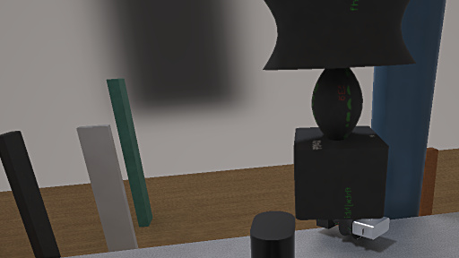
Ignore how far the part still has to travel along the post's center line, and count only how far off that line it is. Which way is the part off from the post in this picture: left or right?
right
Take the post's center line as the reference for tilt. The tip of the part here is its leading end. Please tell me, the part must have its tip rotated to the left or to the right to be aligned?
To the left.
